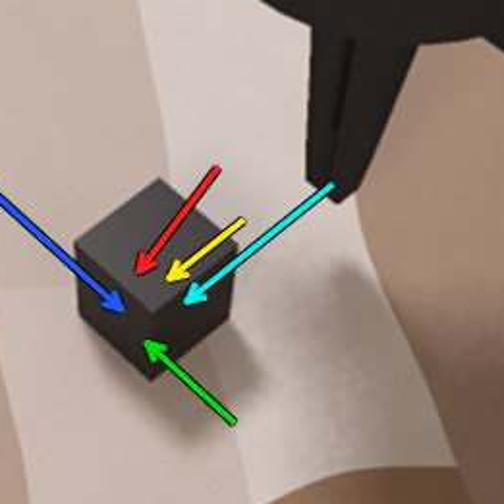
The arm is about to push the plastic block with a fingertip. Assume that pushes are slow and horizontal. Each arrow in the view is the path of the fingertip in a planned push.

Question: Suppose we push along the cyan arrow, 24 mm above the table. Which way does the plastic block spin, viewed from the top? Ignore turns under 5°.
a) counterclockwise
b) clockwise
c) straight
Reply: b

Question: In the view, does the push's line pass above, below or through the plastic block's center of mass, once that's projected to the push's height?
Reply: Below it

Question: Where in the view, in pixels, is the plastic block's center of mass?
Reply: (154, 281)

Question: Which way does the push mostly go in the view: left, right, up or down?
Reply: left

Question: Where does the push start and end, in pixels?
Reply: From (331, 185) to (187, 300)
